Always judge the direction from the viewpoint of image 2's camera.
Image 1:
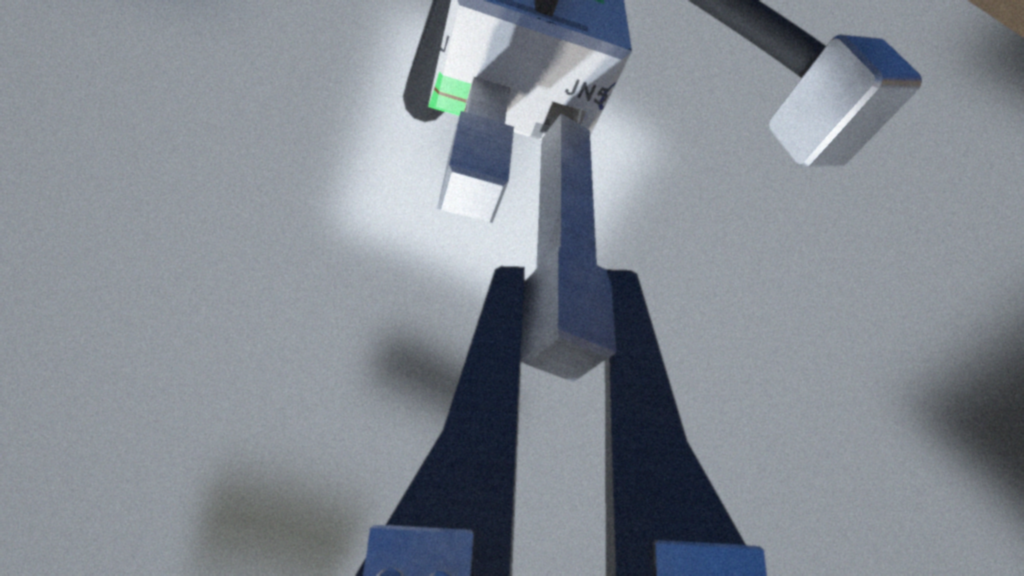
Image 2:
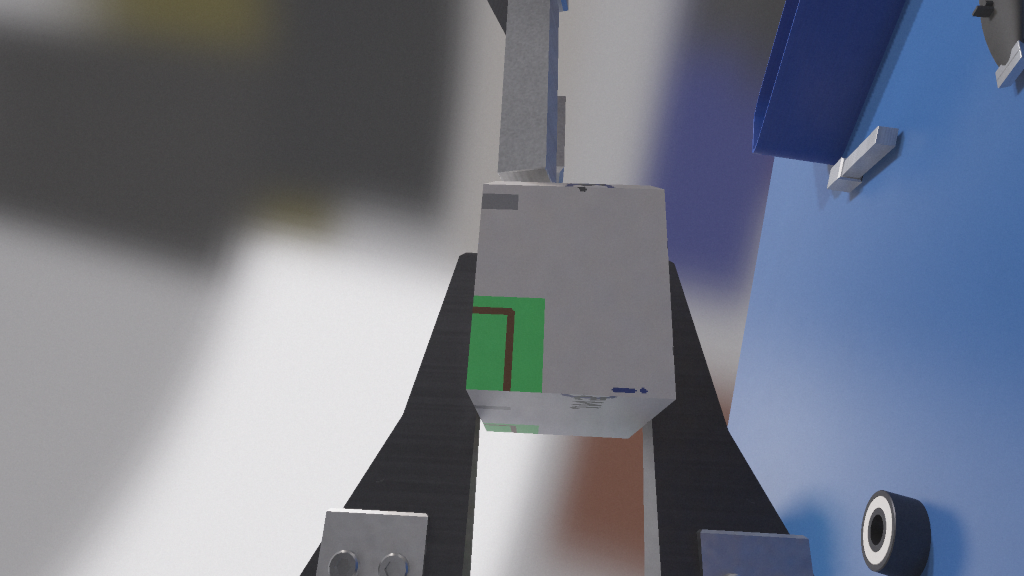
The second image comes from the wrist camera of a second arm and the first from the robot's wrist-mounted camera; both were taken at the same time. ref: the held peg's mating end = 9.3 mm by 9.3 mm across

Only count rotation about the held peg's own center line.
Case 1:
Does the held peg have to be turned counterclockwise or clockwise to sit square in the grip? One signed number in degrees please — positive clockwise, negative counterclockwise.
+32
